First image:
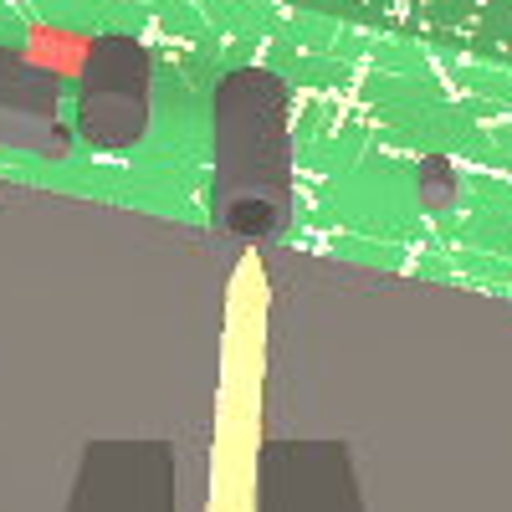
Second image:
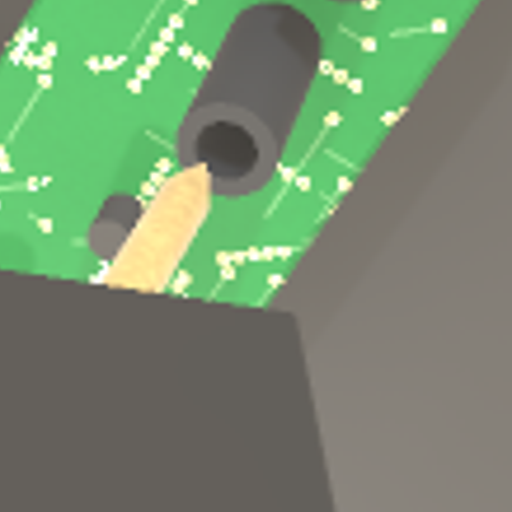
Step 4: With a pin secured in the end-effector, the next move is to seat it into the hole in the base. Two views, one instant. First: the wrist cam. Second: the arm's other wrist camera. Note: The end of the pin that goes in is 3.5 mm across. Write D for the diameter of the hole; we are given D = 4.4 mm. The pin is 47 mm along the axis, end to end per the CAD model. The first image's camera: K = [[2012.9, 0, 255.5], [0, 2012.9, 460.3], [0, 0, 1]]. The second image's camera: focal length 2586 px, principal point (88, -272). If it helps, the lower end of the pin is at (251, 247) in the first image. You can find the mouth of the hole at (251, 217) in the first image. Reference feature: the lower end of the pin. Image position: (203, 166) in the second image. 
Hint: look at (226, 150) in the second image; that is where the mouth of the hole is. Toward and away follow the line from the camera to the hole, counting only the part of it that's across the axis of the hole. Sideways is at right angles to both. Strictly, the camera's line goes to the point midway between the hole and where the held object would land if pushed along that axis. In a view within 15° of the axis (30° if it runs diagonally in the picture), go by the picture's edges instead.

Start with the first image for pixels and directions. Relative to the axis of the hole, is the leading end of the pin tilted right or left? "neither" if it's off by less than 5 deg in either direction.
neither

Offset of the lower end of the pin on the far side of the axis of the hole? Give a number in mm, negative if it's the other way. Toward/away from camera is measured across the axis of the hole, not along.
0.9

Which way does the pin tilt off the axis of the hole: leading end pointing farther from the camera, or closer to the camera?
Closer

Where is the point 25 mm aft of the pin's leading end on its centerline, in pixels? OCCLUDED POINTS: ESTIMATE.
(234, 465)

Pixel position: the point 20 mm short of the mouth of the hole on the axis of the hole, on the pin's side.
(250, 379)

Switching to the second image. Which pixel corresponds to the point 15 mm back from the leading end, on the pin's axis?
(144, 264)

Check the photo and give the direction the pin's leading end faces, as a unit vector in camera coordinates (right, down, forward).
[0.29, -0.25, 0.92]

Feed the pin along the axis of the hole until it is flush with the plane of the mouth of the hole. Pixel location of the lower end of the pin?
(212, 147)

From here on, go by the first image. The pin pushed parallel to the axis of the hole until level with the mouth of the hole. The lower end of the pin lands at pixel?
(251, 225)

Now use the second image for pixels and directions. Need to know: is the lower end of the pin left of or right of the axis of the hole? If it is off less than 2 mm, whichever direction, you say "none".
none

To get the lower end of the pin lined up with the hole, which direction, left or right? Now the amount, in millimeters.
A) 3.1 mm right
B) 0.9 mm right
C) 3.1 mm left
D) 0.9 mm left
B
